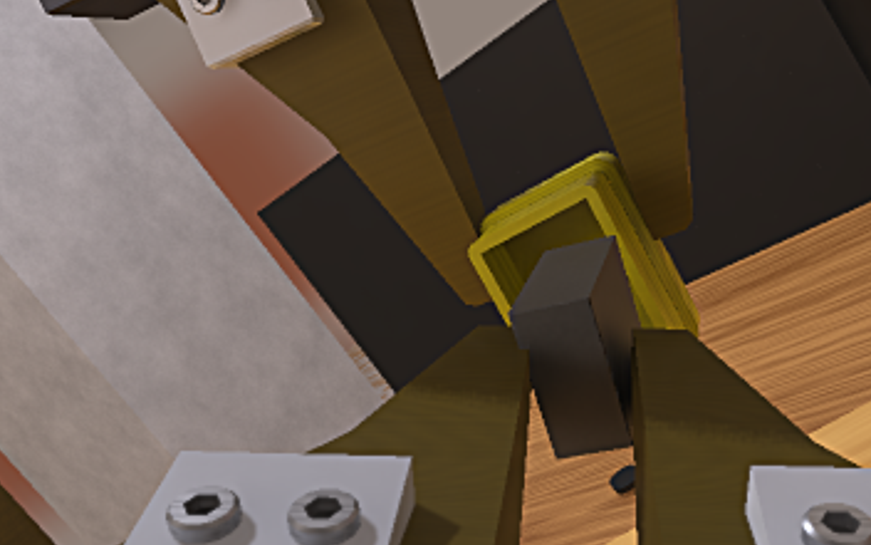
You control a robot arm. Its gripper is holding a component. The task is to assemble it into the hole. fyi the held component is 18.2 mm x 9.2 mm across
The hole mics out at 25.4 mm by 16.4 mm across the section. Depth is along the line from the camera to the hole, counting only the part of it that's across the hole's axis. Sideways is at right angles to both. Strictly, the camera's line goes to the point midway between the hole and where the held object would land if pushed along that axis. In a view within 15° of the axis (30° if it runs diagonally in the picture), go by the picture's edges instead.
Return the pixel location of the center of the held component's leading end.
[599, 309]

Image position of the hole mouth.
[577, 308]

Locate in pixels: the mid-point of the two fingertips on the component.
[582, 344]

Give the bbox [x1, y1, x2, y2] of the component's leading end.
[545, 234, 653, 379]

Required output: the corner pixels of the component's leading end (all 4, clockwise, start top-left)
[545, 250], [615, 234], [653, 366], [585, 379]

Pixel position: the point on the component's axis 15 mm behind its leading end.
[580, 358]

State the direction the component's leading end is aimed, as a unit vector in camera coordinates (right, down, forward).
[0.20, -0.41, 0.89]

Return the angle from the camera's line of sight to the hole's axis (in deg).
16.9

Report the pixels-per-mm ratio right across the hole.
7.4

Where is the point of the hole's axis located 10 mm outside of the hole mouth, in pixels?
[567, 329]

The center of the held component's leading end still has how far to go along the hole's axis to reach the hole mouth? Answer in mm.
9 mm

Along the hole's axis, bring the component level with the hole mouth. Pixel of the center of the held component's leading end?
[606, 292]

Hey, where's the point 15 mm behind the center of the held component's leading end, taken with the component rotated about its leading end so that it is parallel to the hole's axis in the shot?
[586, 344]

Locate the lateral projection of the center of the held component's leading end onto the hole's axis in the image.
[568, 326]

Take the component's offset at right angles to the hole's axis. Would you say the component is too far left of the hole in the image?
No

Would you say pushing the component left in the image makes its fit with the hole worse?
No

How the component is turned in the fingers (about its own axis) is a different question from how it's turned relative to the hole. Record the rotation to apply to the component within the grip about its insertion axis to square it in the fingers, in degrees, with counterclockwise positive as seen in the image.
-17.3°

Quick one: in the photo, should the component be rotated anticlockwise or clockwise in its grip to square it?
It should be rotated clockwise in its grip.

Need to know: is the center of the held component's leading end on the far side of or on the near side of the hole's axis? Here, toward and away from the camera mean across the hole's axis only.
near side

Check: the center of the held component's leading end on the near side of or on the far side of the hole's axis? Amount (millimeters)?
4 mm to the near side

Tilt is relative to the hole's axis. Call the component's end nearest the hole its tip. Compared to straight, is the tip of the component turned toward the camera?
Yes

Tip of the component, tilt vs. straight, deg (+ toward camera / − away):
7.1°

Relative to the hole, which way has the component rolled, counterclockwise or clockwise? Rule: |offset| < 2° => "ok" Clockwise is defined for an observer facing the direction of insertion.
clockwise

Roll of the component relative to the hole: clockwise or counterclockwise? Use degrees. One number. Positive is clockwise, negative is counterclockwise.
13.0
